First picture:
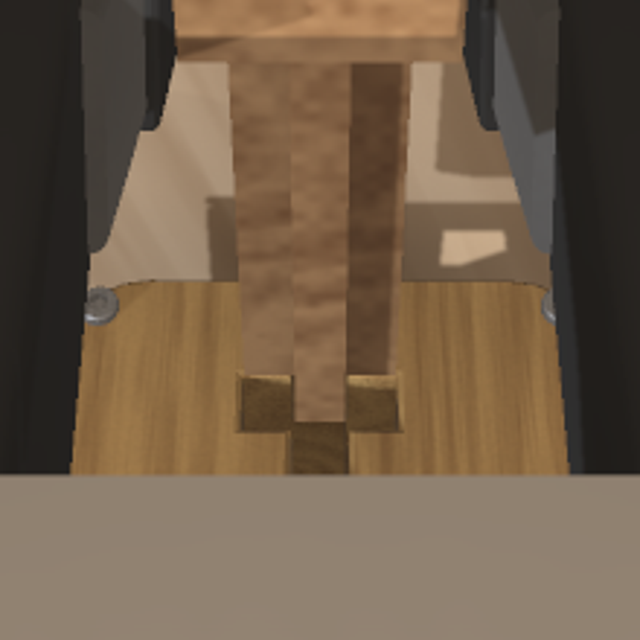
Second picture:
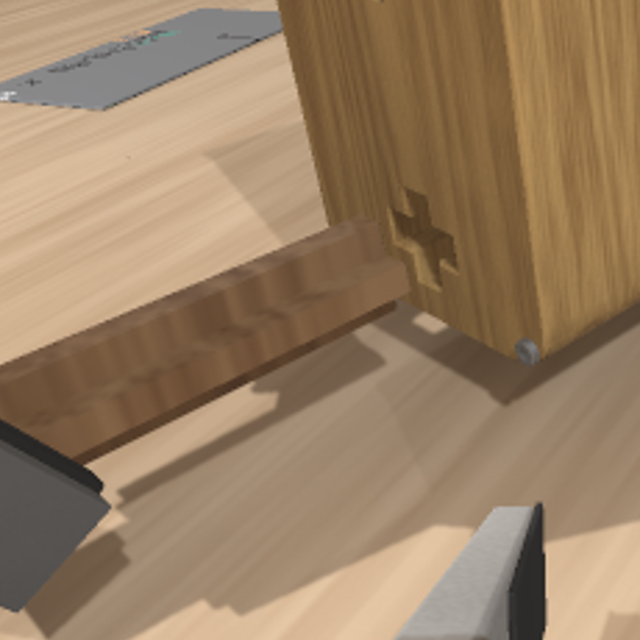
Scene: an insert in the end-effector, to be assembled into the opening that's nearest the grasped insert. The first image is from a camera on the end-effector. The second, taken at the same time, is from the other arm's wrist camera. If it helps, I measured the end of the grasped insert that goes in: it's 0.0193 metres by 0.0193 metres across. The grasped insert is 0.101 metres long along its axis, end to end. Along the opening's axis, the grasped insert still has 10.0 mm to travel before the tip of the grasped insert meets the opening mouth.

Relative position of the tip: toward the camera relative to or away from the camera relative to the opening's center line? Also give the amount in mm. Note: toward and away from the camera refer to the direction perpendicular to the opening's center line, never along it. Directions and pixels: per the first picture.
Away, 0.6 mm

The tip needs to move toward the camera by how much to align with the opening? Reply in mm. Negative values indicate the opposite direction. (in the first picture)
0.6

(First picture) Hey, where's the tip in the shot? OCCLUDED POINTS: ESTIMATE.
(319, 355)

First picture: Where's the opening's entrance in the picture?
(319, 401)

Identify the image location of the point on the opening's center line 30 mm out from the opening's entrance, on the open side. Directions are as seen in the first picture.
(320, 266)

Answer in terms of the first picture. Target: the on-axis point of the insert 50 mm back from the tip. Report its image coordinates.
(319, 98)

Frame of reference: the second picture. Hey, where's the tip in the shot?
(380, 261)

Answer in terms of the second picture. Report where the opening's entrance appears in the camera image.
(422, 240)

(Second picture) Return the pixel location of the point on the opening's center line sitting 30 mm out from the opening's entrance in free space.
(287, 301)

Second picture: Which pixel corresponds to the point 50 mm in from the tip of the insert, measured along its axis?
(122, 380)

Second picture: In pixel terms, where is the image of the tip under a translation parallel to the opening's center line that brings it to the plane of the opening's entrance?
(422, 242)

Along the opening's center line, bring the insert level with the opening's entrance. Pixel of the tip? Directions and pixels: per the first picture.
(319, 397)
